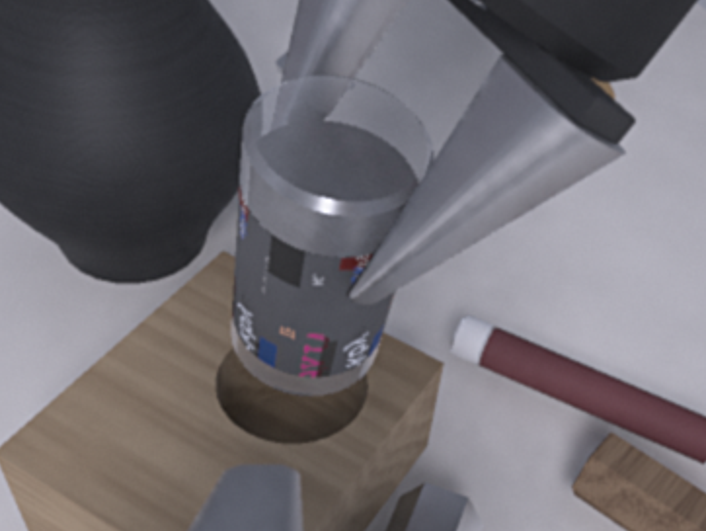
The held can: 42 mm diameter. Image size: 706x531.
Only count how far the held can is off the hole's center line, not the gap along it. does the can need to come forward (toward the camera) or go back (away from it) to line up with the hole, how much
forward, 5 mm

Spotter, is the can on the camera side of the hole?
No

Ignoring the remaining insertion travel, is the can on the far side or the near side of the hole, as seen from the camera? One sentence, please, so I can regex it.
It is on the far side.

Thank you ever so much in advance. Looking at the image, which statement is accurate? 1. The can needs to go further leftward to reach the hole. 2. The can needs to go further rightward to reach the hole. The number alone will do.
1

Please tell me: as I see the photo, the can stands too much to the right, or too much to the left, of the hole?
Too much to the right

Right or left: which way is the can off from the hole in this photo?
It's off to the right.

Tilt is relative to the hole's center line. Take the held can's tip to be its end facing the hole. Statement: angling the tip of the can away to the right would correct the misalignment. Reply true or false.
true

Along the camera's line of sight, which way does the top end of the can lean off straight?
Toward the camera

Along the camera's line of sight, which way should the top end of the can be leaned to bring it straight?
Away from the camera

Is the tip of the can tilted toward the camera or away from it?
away
